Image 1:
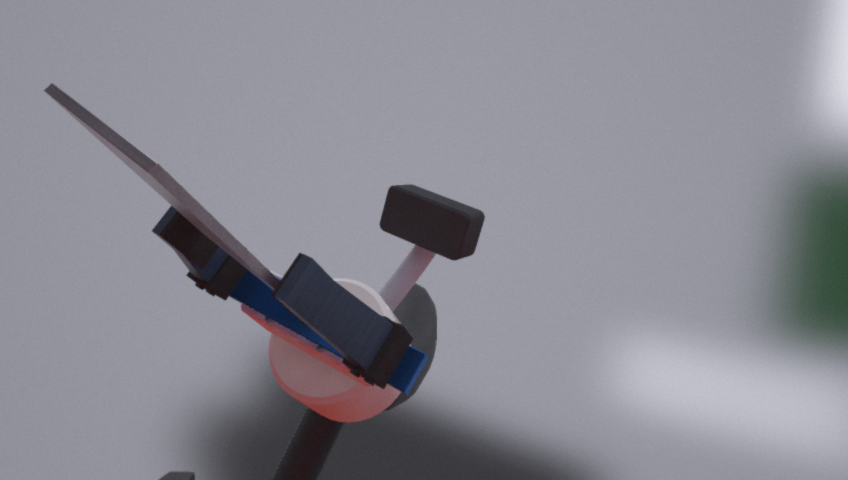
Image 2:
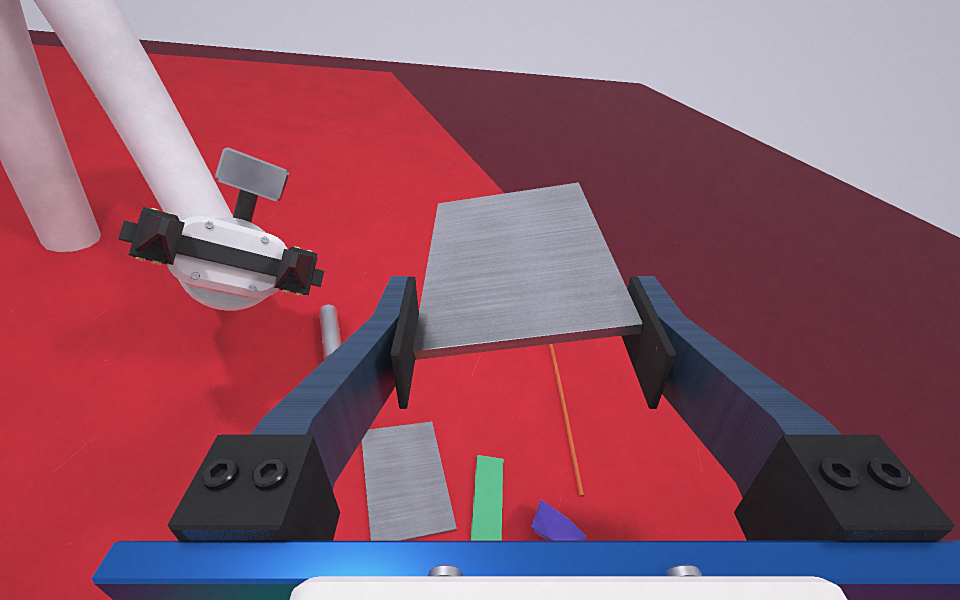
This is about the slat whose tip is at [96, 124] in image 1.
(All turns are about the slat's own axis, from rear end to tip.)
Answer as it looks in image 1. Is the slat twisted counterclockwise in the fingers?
no

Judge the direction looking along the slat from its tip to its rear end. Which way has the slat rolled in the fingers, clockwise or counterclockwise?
clockwise
